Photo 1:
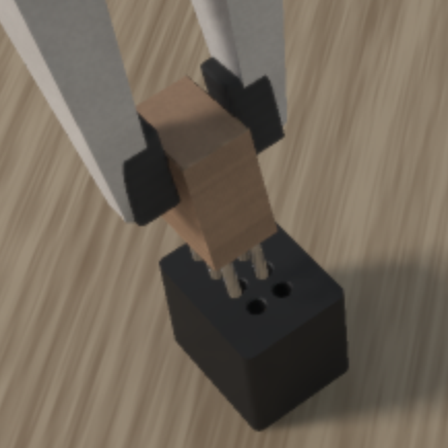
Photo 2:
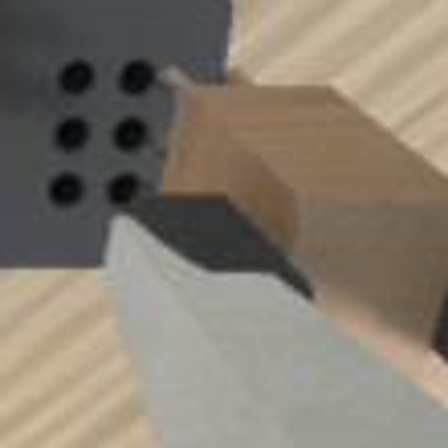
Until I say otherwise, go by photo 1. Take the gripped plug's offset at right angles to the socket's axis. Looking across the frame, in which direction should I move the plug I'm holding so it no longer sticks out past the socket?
To the right.
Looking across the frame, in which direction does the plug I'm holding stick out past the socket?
To the left.
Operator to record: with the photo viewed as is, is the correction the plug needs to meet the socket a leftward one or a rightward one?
Rightward
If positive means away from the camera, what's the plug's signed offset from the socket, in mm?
-3.9 mm
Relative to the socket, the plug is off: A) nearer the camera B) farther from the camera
A
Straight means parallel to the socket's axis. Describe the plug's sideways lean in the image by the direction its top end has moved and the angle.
Left, 6°
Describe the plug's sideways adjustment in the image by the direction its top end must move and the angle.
Right, 6°
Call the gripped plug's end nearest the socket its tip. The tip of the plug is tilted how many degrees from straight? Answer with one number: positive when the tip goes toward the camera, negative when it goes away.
+5°
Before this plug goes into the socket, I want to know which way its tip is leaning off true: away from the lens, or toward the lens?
Toward the lens
